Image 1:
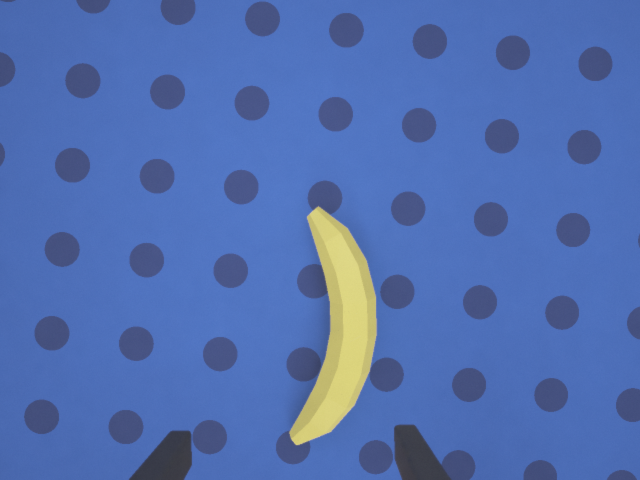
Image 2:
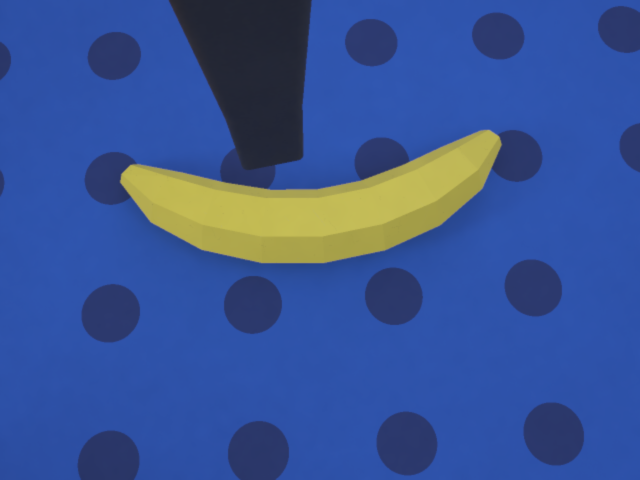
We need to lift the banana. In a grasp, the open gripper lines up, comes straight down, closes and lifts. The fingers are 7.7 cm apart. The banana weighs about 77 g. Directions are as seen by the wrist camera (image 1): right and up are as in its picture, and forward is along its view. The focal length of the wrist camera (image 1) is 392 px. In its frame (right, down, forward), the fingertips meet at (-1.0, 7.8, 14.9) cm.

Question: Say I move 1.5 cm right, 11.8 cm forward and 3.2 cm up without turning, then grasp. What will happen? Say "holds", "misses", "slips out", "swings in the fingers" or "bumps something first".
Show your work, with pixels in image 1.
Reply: Open fingertips: (270, 308) and (382, 306)
Their height above the table: 0.9 cm
Way in: clear.
The fingers overlap it by 1.7 cm from their tips.
Width at the pads: 3.2 cm
Once gripped, the pads press on it about 10° from head-on.
Weight: about 77 g
Center of mass: (341, 331), 2.0 cm horizontally from the middle of where it's gripped
The pads can hold that.
Answer: holds
